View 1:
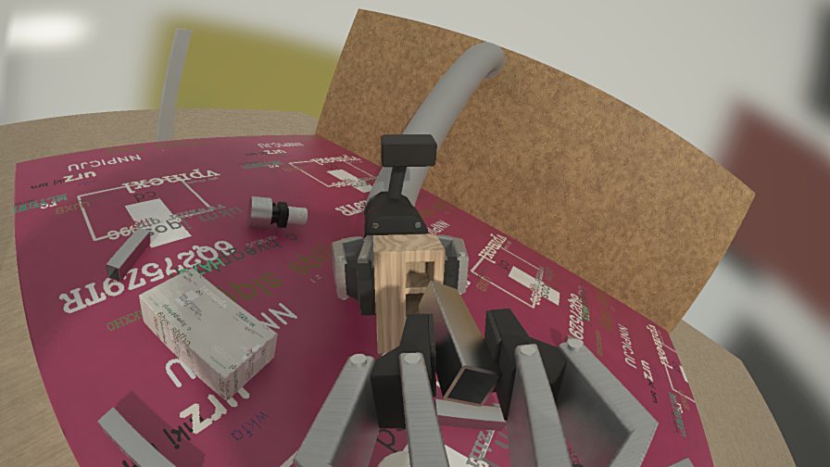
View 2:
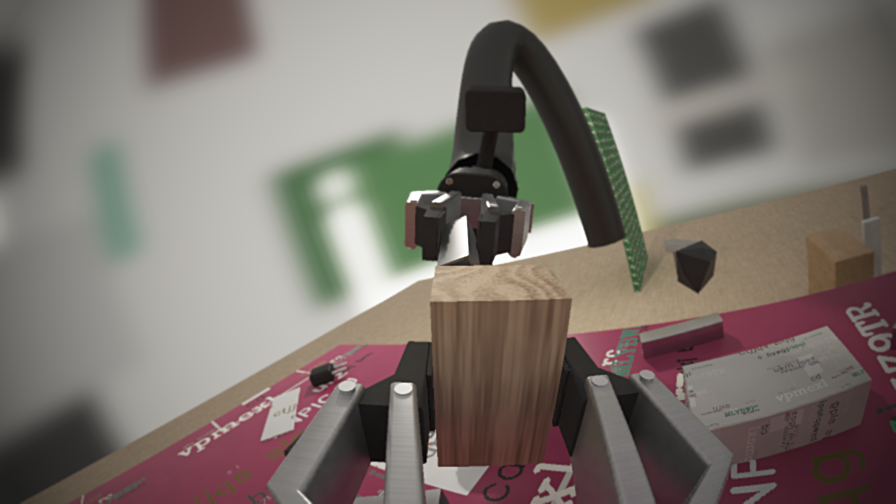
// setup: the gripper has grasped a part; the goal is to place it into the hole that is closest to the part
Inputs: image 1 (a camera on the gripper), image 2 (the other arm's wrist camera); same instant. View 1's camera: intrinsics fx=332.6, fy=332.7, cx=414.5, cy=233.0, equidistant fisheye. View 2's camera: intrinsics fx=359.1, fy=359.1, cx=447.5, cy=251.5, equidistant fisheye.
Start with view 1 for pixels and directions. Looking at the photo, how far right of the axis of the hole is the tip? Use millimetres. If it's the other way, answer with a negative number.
5

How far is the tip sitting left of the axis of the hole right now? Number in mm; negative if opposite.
-5

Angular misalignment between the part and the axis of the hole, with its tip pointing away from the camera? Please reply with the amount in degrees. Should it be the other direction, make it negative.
3

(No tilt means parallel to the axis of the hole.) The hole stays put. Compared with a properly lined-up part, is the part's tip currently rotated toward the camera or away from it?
The tip is rotated 3° away from the camera.

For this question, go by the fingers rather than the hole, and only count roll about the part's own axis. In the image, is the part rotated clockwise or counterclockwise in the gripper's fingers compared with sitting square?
clockwise

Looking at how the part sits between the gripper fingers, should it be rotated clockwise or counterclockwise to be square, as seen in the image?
Counterclockwise

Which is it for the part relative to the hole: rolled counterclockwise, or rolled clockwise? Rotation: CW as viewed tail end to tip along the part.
clockwise

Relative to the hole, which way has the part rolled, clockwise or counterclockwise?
clockwise
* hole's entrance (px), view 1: (420, 275)
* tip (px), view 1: (438, 298)
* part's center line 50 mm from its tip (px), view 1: (463, 361)
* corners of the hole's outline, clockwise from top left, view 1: (406, 263), (434, 262), (433, 287), (406, 288)
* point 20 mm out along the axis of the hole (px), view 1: (425, 292)
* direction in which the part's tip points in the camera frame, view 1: [-0.11, -0.27, 0.96]
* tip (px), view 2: (459, 276)
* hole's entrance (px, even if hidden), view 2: (474, 303)
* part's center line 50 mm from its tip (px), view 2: (459, 239)
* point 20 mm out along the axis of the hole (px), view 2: (472, 282)
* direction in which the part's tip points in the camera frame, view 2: [-0.03, 0.34, -0.94]
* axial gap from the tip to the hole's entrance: 27 mm
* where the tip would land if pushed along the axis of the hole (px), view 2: (460, 303)
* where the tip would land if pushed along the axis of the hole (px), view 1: (428, 274)

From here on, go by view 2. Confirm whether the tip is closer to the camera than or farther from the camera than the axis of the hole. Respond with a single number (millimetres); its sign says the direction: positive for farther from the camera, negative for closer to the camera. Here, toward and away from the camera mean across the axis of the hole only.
-1
